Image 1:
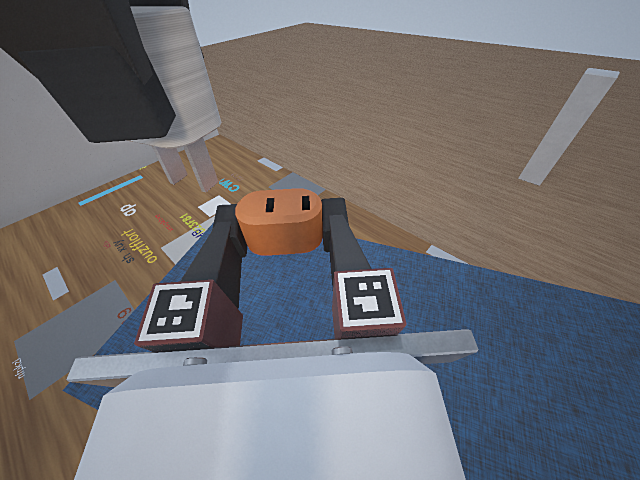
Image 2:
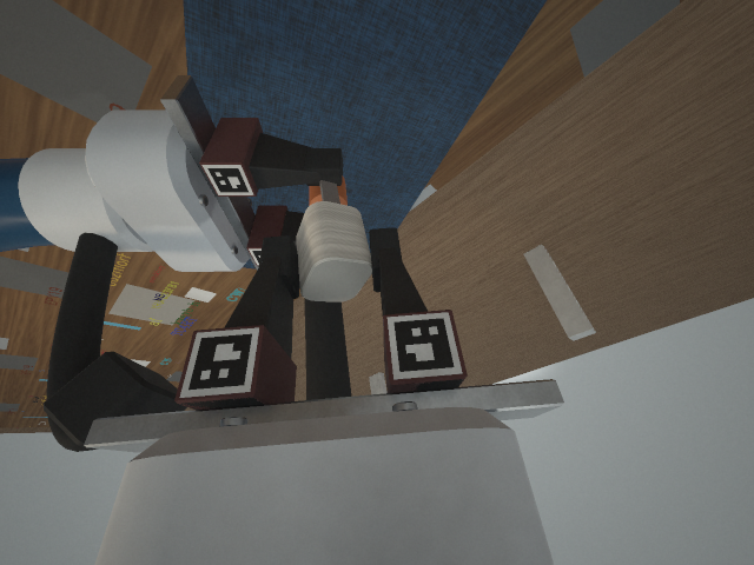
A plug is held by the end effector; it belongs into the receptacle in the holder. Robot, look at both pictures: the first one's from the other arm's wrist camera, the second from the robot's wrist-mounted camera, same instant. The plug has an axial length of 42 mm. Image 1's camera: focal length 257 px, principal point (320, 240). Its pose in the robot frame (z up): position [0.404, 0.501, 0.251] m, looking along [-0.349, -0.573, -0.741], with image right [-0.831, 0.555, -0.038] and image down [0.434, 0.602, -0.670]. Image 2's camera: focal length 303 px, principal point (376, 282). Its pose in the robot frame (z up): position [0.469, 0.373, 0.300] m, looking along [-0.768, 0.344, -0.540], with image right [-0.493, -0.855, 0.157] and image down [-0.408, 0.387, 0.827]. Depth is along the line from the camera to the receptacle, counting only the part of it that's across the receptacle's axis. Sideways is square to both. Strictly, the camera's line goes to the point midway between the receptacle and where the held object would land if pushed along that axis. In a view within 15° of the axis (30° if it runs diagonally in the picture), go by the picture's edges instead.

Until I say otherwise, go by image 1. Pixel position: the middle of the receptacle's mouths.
(288, 203)

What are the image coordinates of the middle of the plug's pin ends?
(194, 183)

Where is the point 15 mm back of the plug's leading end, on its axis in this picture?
(175, 138)

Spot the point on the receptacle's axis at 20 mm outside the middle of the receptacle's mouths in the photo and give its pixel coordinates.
(279, 152)

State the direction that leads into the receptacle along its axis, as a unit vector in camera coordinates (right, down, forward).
[0.03, 0.65, 0.76]

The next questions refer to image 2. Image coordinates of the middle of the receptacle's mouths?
(328, 226)

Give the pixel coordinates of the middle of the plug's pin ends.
(322, 195)

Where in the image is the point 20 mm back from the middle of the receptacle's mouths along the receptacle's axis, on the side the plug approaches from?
(330, 258)

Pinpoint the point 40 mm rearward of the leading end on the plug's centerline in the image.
(336, 278)

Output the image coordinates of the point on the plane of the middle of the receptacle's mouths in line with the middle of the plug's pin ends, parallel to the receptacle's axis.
(322, 178)

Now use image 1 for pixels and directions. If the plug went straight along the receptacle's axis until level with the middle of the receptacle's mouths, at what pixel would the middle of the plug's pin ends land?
(206, 207)

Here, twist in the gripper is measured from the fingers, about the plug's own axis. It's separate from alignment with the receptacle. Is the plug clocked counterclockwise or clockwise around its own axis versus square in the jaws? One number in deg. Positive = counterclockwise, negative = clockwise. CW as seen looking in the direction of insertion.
-28

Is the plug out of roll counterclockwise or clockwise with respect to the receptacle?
Clockwise

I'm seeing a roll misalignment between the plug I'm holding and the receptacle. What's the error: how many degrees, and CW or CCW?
25° CW

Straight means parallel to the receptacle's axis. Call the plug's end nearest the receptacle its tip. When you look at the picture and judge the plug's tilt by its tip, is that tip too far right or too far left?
The tip is too far left.

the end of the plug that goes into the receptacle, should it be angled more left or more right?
right
